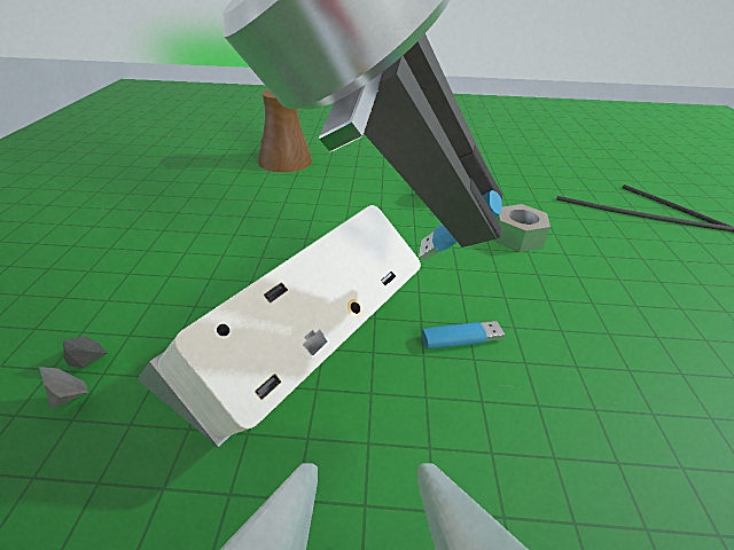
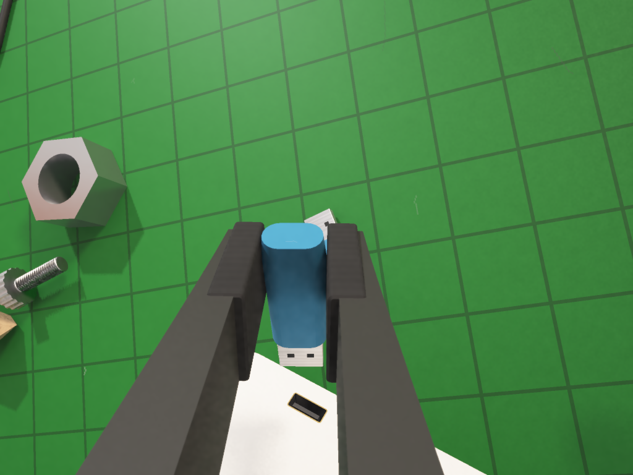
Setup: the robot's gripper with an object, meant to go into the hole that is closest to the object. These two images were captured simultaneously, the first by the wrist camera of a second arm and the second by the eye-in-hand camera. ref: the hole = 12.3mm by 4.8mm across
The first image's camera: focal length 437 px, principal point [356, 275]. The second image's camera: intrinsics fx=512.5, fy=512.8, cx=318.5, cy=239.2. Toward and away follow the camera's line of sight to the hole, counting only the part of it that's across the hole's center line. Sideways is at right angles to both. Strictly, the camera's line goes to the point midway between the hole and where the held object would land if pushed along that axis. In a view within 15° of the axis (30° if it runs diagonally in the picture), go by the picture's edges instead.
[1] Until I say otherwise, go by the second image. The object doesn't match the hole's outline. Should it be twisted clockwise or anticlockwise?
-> clockwise

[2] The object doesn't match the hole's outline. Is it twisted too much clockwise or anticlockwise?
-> anticlockwise

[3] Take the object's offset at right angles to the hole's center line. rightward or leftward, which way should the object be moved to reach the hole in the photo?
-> rightward

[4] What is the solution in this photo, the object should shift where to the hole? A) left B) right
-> B

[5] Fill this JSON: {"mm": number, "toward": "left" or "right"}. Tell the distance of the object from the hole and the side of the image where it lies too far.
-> {"mm": 1.2, "toward": "left"}

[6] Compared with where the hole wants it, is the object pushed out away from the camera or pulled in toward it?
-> Pulled in

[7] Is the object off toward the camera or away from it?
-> toward

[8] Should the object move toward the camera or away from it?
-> away
